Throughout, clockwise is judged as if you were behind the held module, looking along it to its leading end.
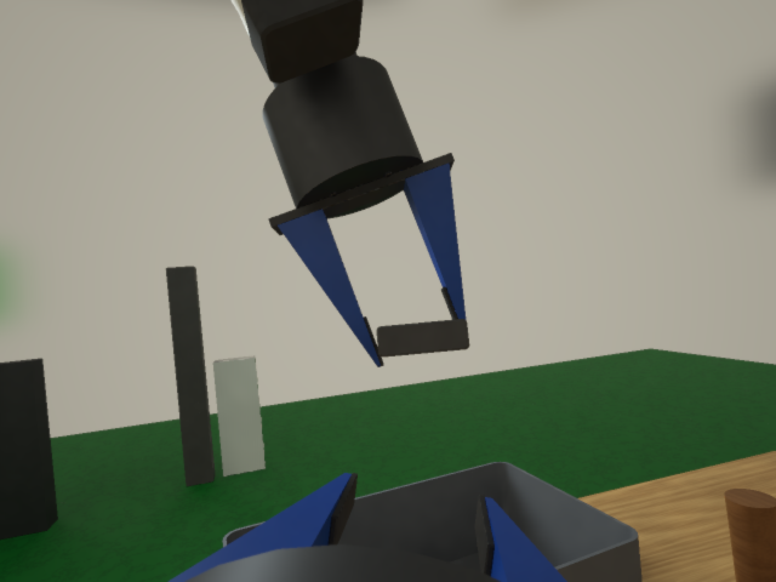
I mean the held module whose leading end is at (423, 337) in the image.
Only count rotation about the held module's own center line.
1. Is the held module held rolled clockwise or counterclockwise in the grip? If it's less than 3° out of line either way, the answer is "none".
counterclockwise
